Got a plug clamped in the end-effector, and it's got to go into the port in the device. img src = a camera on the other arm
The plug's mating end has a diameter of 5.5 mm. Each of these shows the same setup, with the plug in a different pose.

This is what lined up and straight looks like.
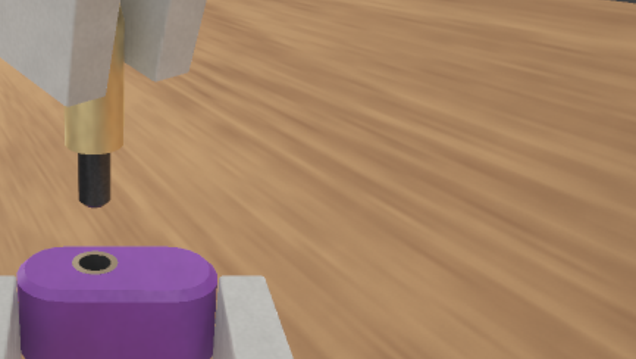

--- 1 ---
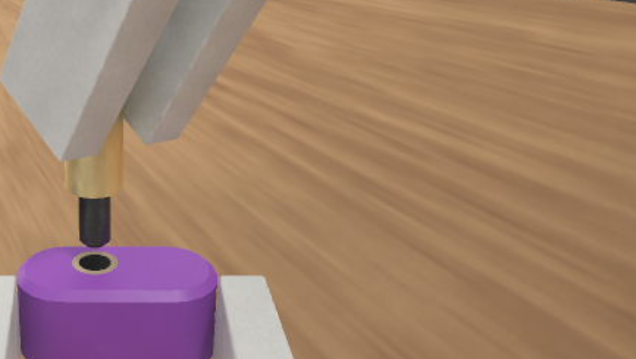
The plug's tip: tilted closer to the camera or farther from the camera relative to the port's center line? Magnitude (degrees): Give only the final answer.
0.7° farther
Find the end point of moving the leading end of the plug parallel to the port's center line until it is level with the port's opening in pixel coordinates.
[95, 262]
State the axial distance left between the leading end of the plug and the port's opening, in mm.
4.0

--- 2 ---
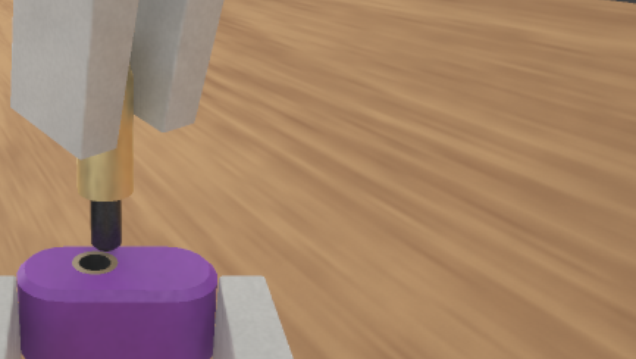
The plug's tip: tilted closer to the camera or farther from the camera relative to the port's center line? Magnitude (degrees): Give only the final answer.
1.4° closer
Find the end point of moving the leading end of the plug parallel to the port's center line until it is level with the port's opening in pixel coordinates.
[106, 253]
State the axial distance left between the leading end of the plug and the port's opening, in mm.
1.5

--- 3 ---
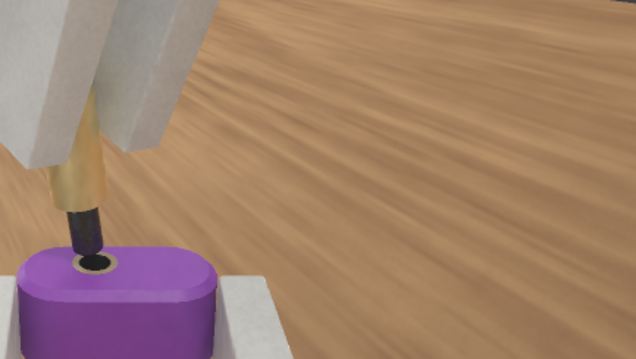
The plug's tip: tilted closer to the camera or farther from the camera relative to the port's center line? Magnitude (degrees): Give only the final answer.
5.2° farther
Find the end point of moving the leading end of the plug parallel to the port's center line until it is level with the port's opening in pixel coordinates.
[88, 263]
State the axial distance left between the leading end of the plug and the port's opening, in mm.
2.7

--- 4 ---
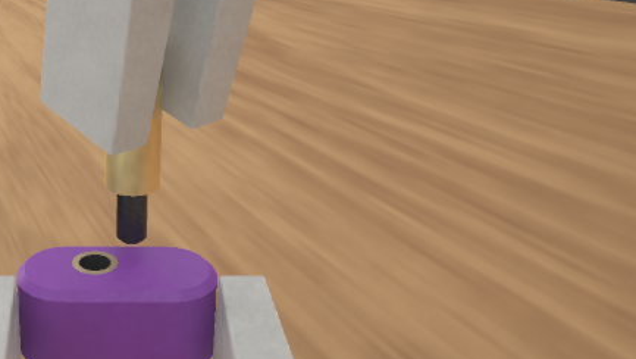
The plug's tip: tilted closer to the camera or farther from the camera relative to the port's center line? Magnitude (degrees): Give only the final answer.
0.0°
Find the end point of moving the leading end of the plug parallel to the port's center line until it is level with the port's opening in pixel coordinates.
[131, 247]
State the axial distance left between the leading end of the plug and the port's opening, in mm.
1.6
